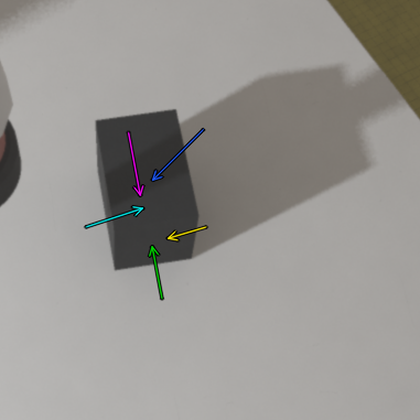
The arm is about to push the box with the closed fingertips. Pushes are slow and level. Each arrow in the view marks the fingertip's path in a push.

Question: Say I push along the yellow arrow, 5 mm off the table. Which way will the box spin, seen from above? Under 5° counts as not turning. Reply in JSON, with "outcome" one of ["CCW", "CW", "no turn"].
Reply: {"outcome": "CW"}
